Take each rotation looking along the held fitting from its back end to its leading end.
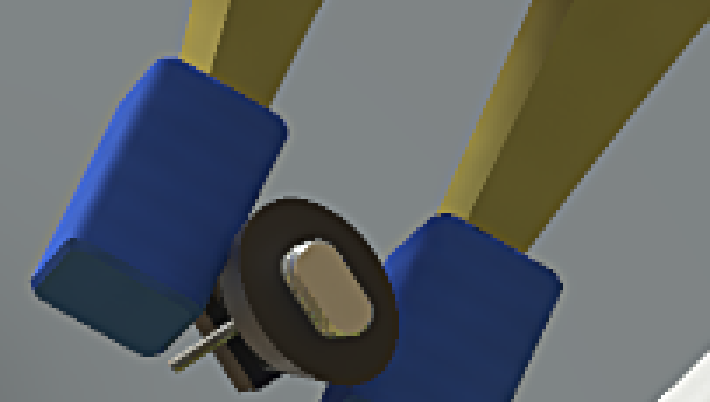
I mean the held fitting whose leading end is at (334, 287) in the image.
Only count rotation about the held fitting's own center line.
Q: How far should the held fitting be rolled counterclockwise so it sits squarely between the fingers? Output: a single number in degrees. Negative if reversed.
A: -28
